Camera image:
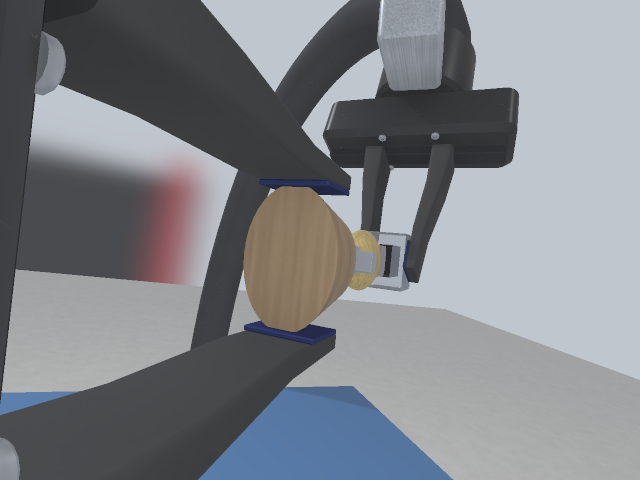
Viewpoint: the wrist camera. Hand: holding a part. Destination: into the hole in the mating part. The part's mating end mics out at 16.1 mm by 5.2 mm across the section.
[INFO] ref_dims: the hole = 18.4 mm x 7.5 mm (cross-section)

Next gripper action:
It's lined up and straight, so push it straight in.

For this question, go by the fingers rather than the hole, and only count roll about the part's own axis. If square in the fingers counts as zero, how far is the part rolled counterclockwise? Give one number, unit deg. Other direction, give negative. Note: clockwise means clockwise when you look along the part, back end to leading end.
0
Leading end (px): (382, 260)
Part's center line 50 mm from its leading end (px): (352, 259)
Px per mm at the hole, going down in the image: 1.8
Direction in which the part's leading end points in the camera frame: [0.41, 0.06, 0.91]
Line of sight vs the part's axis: 15 deg
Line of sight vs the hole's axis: 14 deg
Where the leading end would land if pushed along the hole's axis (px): (384, 260)
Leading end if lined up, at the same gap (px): (382, 260)
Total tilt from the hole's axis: 0 deg
